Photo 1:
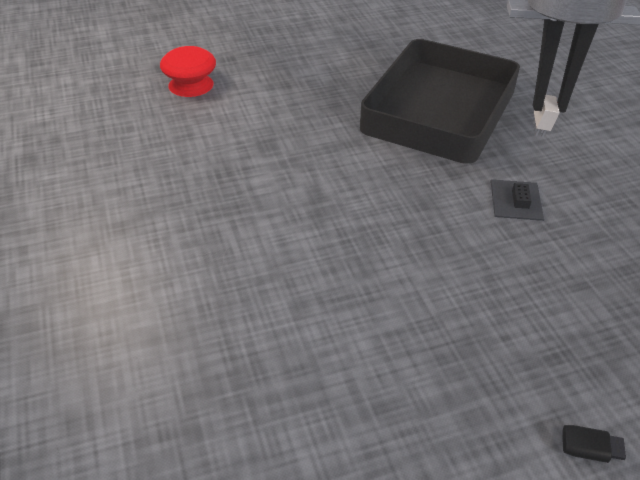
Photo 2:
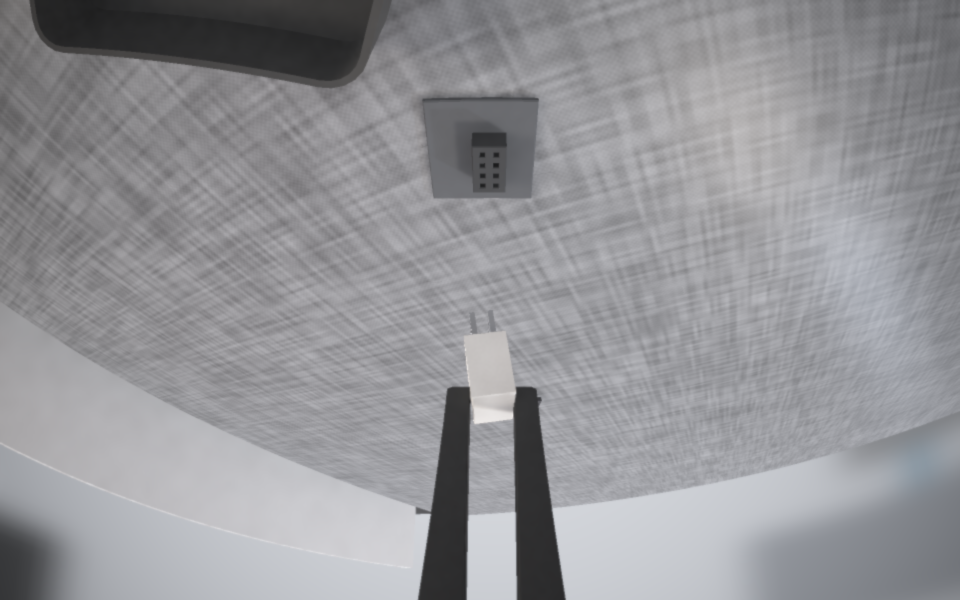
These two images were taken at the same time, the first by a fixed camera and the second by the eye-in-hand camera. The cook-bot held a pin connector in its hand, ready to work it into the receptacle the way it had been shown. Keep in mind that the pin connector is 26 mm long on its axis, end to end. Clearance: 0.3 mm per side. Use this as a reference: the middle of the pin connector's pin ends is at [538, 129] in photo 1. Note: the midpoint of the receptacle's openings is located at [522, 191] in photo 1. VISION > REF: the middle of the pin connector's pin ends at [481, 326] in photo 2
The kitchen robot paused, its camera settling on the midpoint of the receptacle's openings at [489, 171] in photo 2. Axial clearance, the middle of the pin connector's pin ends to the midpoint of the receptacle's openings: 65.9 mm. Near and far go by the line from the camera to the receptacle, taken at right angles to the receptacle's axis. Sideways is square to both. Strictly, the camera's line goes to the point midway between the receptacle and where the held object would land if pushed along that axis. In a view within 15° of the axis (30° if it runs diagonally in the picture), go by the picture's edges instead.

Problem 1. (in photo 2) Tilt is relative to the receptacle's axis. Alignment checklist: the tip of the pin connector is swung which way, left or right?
left
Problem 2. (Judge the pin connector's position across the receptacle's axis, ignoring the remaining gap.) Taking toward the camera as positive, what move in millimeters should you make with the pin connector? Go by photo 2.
2.4 mm
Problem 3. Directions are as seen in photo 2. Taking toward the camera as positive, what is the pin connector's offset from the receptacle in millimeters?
-2.4 mm
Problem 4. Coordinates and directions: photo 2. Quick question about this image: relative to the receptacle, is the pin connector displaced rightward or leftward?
It's displaced leftward.
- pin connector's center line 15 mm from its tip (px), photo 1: [545, 114]
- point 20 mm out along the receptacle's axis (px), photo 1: [527, 173]
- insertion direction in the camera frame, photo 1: [-0.01, 0.72, 0.70]
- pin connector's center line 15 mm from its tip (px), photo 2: [488, 372]
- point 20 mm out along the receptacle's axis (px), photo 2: [489, 208]
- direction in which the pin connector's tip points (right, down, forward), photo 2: [-0.14, -0.84, 0.52]
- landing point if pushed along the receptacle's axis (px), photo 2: [483, 175]
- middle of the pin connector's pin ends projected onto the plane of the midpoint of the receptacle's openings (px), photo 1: [520, 193]
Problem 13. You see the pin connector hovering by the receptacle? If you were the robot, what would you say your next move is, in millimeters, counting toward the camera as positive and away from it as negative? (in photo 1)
-2.8 mm
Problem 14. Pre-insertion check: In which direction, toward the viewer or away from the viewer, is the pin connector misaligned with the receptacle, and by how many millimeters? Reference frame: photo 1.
Toward the viewer, 2.8 mm
